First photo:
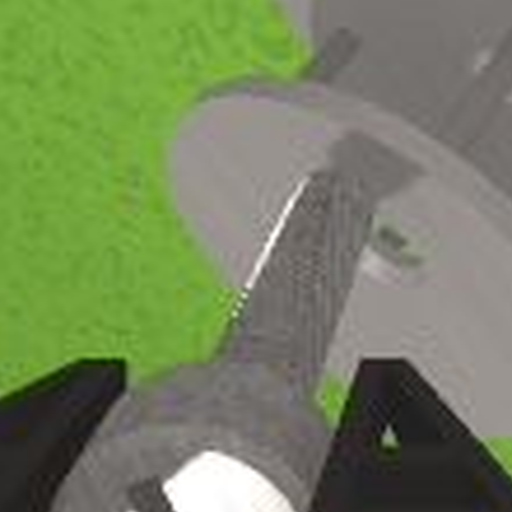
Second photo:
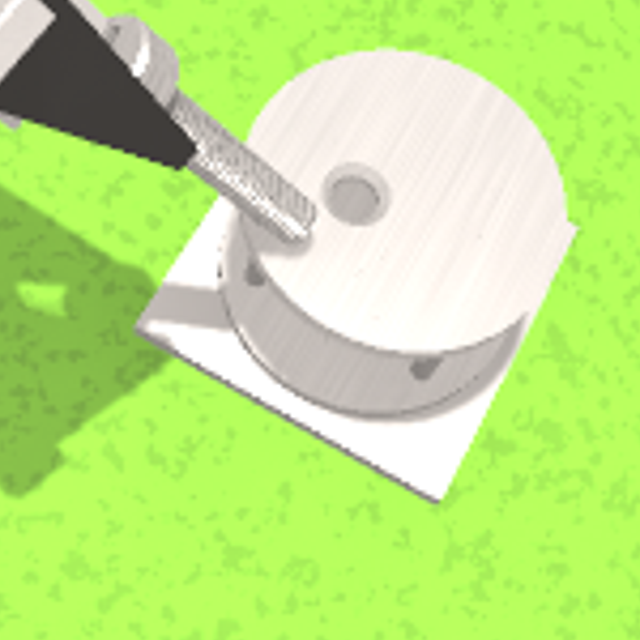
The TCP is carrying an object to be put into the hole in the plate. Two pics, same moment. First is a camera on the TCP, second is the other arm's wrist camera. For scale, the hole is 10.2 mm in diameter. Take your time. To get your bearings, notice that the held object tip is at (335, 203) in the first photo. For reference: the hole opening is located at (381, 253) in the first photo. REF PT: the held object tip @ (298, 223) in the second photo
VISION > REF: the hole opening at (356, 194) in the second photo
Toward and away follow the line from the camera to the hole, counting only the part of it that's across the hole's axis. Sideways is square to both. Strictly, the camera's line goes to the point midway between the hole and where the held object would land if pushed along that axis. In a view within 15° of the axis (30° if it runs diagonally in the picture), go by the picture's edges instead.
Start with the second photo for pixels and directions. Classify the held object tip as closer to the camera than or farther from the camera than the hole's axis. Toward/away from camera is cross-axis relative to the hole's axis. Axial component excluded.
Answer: Closer
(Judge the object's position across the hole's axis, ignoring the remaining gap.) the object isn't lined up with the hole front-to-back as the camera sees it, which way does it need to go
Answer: back, away from the camera
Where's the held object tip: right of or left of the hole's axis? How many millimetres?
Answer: Left, 8.6 mm
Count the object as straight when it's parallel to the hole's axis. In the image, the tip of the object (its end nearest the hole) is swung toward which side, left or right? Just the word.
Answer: right
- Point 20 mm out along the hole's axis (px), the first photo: (292, 378)
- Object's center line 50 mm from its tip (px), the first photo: (229, 452)
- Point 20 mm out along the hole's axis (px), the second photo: (375, 146)
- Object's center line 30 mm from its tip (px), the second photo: (210, 151)
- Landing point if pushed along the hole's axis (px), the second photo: (294, 234)
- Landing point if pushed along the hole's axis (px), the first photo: (359, 173)
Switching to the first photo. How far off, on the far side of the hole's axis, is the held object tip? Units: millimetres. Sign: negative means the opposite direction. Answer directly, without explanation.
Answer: -13.5
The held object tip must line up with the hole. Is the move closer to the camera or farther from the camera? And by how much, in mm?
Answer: Farther, 13.5 mm
